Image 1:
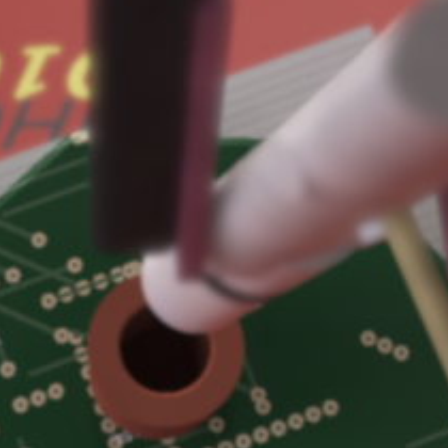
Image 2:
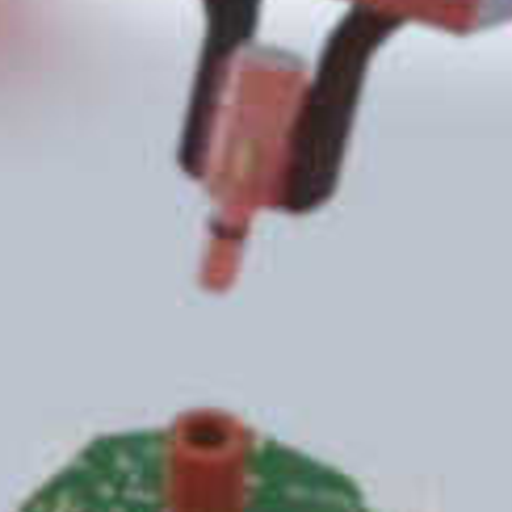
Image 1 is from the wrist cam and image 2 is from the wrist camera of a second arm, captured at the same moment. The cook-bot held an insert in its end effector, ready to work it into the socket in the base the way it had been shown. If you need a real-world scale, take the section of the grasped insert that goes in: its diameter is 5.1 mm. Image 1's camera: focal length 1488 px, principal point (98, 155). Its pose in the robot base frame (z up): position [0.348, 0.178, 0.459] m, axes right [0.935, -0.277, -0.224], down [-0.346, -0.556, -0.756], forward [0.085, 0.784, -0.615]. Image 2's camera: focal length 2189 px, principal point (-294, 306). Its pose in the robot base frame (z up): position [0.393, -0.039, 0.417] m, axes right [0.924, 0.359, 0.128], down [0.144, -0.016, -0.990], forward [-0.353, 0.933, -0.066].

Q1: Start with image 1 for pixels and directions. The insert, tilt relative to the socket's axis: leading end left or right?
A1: Left
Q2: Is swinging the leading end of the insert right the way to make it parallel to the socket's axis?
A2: Yes
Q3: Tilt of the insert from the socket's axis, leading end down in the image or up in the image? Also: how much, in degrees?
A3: Down, 1°
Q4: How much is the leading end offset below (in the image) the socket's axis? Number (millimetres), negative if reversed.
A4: 0
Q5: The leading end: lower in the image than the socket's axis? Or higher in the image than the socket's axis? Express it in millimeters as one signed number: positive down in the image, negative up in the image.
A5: 0
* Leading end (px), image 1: (194, 279)
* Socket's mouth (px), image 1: (165, 347)
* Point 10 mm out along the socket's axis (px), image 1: (173, 327)
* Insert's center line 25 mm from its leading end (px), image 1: (389, 136)
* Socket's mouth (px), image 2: (207, 433)
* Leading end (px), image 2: (214, 278)
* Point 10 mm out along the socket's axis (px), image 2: (208, 375)
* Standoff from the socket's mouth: 25 mm
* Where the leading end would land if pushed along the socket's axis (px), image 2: (209, 432)
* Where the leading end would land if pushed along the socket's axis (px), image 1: (169, 343)
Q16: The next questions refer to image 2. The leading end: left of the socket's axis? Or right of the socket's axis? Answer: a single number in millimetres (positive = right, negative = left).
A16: 0
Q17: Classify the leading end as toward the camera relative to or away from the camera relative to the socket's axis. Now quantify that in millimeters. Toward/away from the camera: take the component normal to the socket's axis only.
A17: 0 mm
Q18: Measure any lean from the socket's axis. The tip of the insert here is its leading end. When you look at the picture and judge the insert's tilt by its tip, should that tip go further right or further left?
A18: The tip should go further right.
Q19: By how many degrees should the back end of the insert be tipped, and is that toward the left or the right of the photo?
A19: 9°, toward the left.
